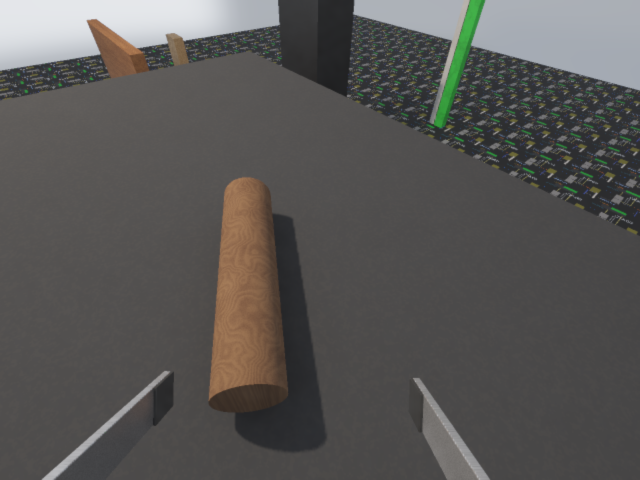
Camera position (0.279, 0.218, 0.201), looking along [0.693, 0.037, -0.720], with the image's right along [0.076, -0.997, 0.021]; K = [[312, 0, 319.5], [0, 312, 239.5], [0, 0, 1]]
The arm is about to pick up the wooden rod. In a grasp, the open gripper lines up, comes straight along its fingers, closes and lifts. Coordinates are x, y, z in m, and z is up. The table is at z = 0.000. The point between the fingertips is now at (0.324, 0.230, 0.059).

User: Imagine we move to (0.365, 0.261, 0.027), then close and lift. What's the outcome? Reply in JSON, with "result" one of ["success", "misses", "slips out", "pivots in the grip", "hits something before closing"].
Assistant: {"result": "success"}

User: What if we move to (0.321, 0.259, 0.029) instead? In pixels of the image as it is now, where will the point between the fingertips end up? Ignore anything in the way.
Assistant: (235, 413)

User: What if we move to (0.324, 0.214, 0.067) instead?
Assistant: (329, 388)

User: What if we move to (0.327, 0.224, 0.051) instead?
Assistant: (306, 392)

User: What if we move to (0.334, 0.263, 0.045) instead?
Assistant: (228, 373)

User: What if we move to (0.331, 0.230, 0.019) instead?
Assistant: (296, 403)

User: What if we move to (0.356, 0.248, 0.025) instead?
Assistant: (272, 351)

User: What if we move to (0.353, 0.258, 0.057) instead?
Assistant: (245, 327)
